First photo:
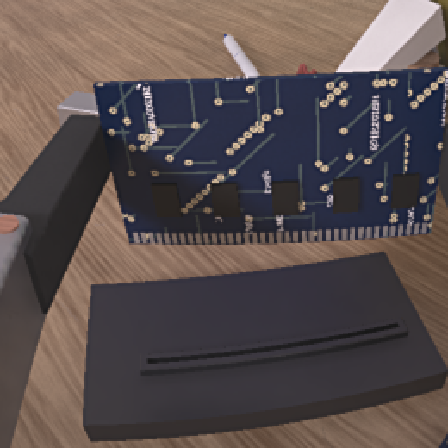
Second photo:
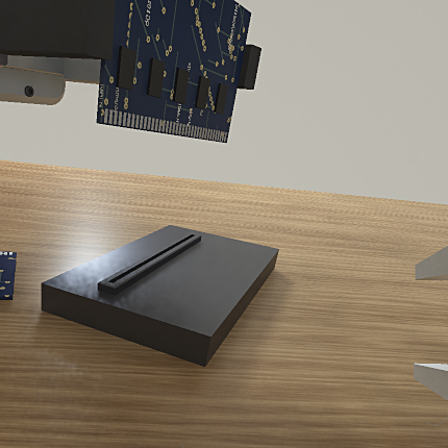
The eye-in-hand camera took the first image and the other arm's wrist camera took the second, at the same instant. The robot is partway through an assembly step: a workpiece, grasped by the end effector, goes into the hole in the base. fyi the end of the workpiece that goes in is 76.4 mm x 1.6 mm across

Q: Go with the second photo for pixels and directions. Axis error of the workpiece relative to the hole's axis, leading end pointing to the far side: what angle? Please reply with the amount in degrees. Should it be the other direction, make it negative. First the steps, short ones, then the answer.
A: Leading end at (174, 135)
30 mm back along its center line: (188, 34)
If it were straight, that would be at (187, 33)
The difference has a component of 0.9 px to the far side
At about 0.54 px/mm, that's 0.9 / 0.54 = 1.7 mm
Its upper end leans asin(1.7 / 30) = 3° that way, so its leading end points to the near side
=> -3
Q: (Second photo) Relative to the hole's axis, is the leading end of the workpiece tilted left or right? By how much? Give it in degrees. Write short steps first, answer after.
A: Leading end at (174, 135)
30 mm back along its center line: (188, 34)
If it were straight, that would be at (187, 33)
The difference has a component of 2.0 px right
At about 3.14 px/mm, that's 2.0 / 3.14 = 0.6 mm
Its upper end leans asin(0.6 / 30) = 1° that way, so its leading end points left
=> 1° left
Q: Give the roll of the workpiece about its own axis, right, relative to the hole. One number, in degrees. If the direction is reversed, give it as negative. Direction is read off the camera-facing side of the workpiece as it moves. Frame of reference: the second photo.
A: -12
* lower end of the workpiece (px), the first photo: (278, 241)
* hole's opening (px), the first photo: (277, 347)
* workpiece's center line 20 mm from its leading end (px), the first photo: (274, 177)
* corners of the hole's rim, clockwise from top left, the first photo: (151, 358), (393, 323), (395, 327), (151, 363)
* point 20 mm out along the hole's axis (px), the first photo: (277, 303)
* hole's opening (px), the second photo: (160, 253)
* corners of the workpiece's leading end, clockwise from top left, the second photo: (100, 123), (104, 124), (225, 142), (221, 142)
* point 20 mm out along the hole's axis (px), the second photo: (166, 202)
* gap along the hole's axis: 43.4 mm
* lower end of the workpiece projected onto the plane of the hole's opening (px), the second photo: (159, 254)
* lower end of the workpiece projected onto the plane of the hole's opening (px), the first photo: (277, 347)
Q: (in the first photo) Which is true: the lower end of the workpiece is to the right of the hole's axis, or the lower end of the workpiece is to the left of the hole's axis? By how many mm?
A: 0.1 mm right
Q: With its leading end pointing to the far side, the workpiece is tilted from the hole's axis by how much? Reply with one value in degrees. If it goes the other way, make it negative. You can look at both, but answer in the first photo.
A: 1
